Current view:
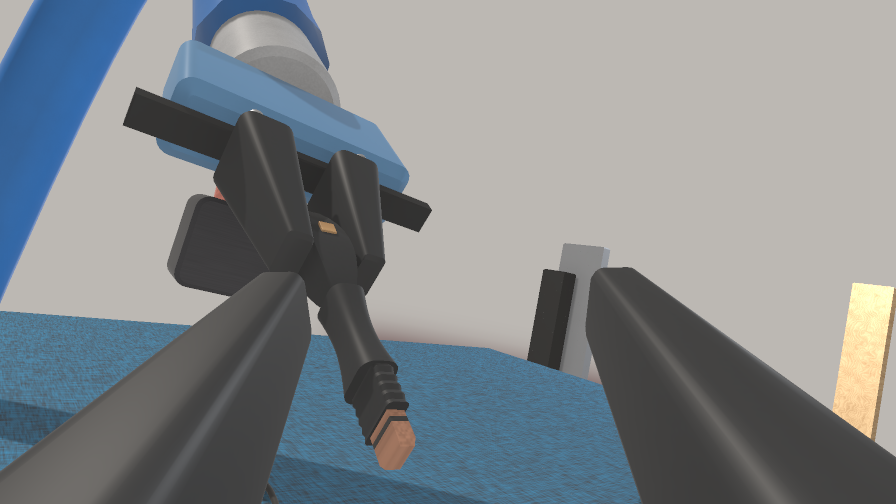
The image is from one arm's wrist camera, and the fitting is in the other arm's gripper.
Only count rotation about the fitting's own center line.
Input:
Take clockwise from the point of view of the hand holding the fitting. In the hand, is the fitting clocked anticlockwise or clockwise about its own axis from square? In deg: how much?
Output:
clockwise, 5°

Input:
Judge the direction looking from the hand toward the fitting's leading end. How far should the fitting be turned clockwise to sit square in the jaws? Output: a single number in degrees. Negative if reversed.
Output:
-5
